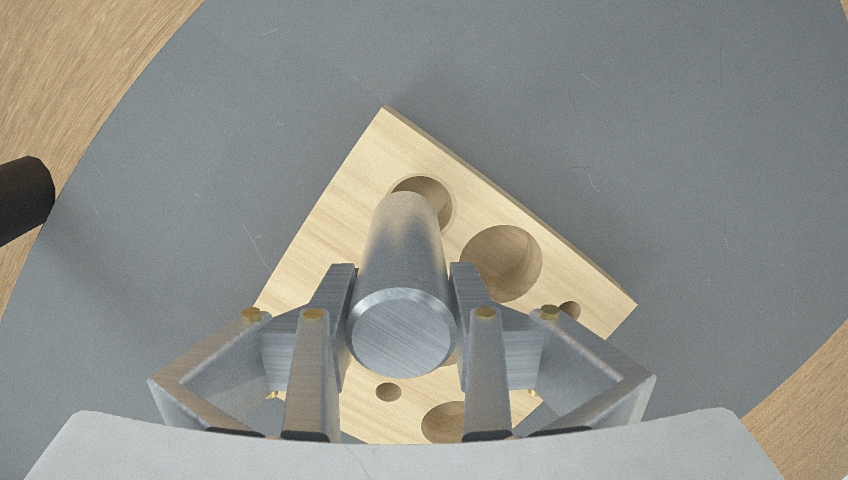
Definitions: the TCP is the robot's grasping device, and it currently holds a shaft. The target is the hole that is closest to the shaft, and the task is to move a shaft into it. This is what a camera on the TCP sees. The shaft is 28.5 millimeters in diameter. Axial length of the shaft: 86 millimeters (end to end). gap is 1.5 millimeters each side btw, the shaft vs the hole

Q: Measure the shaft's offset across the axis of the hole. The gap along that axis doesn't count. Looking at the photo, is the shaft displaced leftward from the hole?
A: Yes
